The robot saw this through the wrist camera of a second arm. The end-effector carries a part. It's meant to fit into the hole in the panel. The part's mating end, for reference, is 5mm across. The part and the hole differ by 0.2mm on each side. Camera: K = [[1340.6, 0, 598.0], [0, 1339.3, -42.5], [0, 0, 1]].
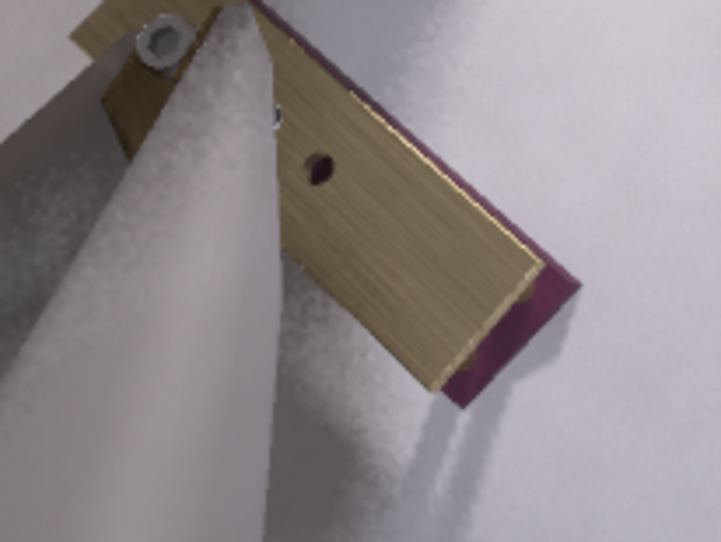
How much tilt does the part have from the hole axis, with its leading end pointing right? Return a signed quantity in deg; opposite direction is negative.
0
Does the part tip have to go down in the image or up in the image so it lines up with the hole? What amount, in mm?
1 mm down
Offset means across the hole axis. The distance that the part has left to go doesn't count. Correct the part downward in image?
Yes
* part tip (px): (266, 118)
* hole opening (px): (318, 168)
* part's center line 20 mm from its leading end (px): (209, 75)
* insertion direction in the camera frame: [0.16, 0.39, 0.91]
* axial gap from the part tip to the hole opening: 25 mm
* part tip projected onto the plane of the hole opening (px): (324, 162)
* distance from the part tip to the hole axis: 1 mm
